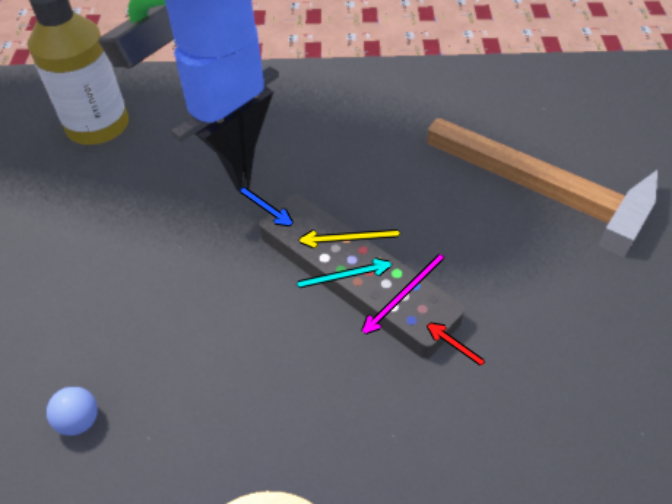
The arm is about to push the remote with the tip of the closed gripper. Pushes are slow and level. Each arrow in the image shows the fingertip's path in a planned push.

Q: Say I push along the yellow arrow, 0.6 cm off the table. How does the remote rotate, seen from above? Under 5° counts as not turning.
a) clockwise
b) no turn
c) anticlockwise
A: c
